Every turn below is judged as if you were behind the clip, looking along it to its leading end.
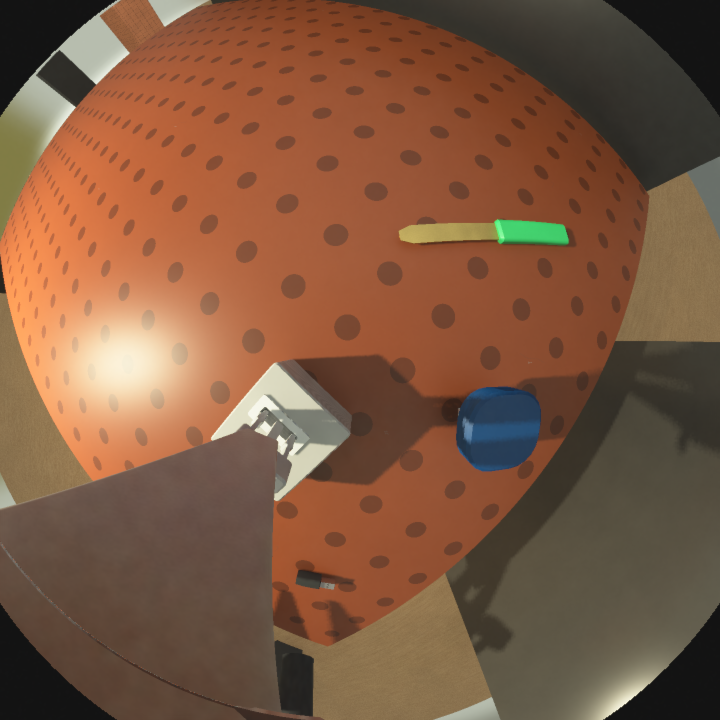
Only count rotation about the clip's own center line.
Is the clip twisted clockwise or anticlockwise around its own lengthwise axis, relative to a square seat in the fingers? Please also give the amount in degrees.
clockwise, 23 degrees
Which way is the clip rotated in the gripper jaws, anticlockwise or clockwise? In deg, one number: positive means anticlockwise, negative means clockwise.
-23
